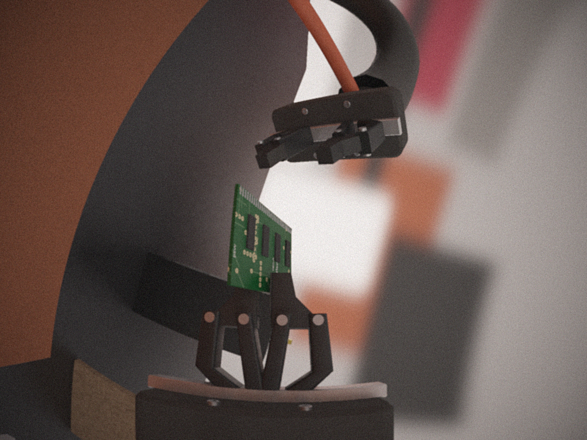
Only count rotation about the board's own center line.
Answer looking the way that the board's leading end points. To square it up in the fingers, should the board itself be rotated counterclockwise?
No
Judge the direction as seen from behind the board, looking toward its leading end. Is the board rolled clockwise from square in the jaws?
No
